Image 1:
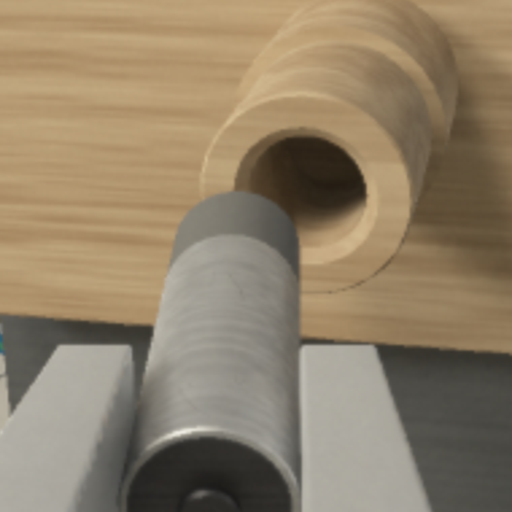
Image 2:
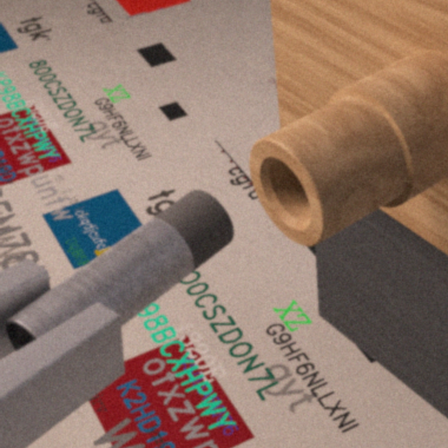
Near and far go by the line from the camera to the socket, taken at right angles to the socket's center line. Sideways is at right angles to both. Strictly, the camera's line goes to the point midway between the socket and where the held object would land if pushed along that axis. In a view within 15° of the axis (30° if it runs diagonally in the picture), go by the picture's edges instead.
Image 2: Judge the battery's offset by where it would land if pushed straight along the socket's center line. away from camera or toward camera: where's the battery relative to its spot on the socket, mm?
away from camera, 3.4 mm
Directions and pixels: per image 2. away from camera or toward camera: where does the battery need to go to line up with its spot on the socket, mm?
toward camera, 3.4 mm
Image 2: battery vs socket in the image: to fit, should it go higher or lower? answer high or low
low
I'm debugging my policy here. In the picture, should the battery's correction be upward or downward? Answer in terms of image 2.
Downward
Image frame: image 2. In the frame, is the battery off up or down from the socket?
up
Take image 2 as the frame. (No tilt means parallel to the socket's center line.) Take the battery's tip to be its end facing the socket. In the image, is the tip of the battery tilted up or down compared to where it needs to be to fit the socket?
up
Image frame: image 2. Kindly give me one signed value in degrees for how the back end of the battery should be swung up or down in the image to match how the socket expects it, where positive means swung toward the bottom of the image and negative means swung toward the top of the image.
-7°
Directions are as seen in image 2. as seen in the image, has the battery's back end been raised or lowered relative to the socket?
it's been lowered.
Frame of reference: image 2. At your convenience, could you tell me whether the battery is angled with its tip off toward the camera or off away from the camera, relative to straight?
Away
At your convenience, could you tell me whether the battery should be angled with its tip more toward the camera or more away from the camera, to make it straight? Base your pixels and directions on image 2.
Toward
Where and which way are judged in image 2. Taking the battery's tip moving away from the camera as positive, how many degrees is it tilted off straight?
8°
